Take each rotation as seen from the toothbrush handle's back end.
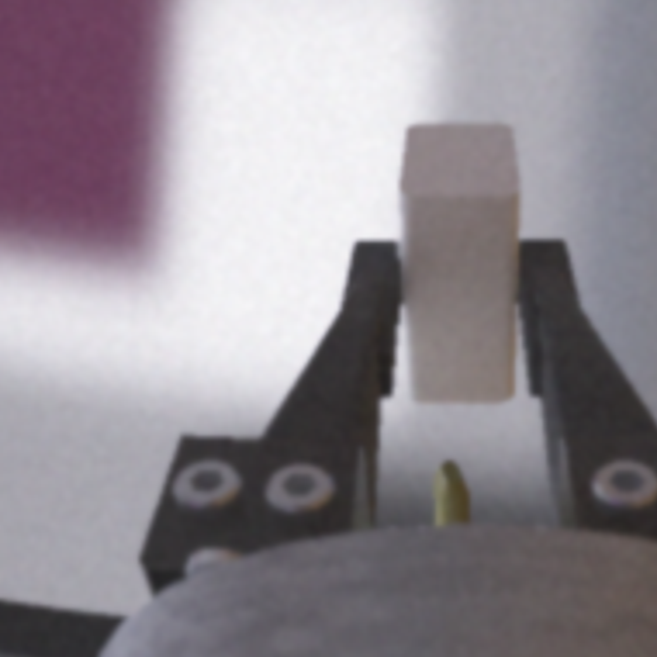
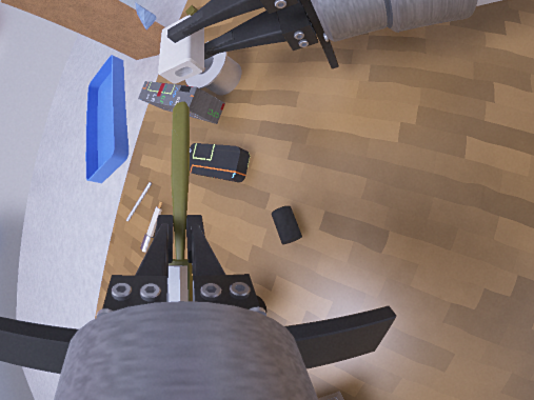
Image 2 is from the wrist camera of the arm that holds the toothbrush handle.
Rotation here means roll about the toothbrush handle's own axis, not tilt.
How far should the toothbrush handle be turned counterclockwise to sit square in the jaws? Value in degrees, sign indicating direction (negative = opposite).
-24.0
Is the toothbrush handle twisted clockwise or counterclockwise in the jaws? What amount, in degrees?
24.0° counterclockwise
